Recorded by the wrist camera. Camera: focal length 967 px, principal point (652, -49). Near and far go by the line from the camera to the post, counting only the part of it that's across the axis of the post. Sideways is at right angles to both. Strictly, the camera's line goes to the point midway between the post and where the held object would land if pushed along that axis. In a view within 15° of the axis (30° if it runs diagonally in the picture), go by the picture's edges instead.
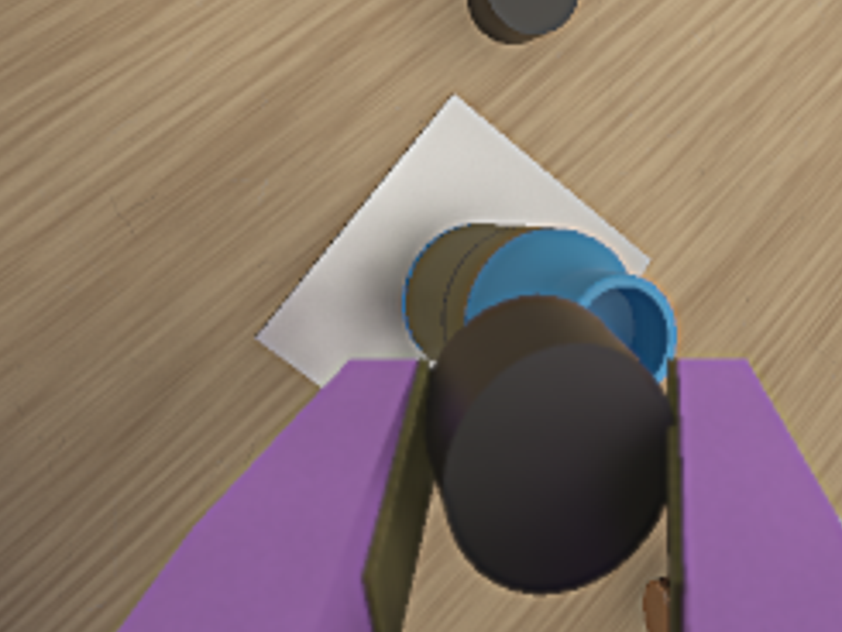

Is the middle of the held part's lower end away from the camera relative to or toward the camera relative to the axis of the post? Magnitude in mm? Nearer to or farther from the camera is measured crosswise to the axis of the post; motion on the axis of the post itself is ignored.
26.4 mm toward
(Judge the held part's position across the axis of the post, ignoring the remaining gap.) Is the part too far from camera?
No
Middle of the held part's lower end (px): (526, 399)
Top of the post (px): (622, 339)
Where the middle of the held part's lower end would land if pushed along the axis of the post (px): (450, 358)
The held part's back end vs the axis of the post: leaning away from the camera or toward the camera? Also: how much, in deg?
1° toward
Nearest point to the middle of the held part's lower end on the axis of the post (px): (733, 371)
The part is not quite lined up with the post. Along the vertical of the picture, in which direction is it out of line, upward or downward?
Downward
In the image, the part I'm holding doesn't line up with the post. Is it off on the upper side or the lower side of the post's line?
lower
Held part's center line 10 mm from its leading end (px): (547, 434)
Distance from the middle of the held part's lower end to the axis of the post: 28.8 mm
